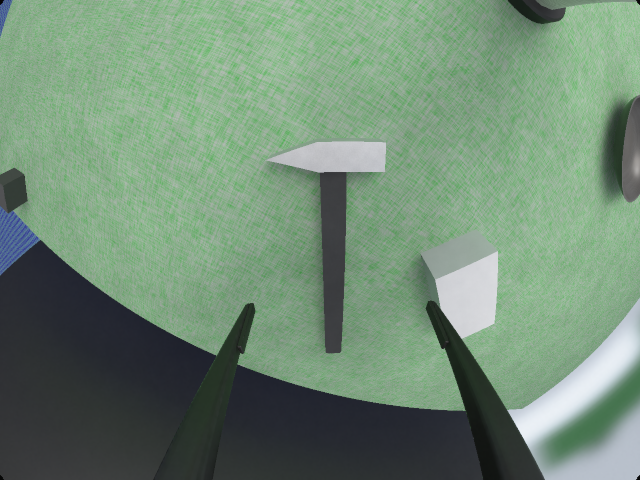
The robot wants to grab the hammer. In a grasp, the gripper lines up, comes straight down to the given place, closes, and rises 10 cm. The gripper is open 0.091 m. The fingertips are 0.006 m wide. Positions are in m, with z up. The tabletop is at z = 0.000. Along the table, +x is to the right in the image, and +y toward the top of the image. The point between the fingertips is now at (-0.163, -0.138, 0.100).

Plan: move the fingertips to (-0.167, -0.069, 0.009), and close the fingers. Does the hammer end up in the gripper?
No.
